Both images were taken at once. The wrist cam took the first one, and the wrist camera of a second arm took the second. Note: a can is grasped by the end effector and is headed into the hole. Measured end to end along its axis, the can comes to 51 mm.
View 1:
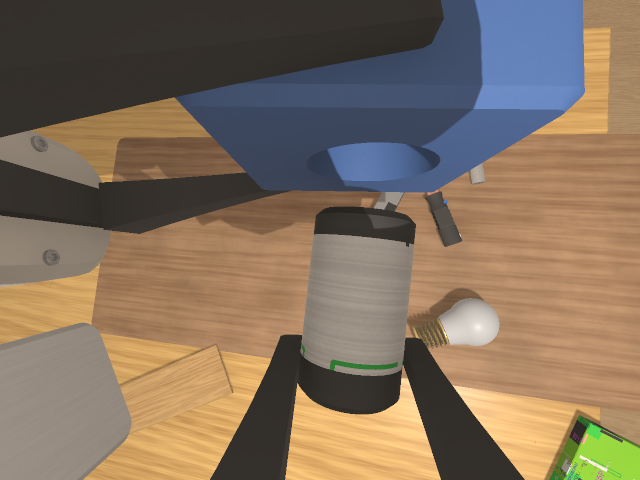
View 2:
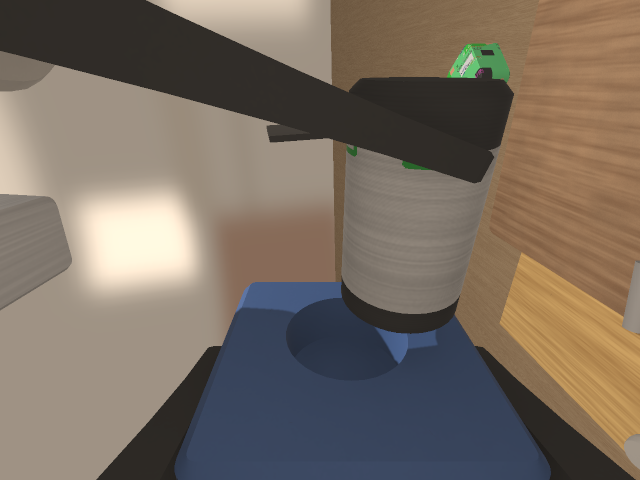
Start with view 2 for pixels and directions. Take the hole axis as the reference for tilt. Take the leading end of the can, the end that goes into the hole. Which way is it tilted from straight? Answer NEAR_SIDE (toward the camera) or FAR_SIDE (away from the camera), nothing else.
FAR_SIDE

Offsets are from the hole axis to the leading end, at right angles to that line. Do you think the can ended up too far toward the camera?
No

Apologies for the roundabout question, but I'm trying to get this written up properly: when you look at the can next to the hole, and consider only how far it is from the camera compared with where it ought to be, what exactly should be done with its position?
Move it closer to the camera

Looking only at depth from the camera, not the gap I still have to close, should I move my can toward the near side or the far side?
Toward the near side.

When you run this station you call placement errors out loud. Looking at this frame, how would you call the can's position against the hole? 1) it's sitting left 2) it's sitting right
2

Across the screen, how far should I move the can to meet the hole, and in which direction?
12.4 mm to the left
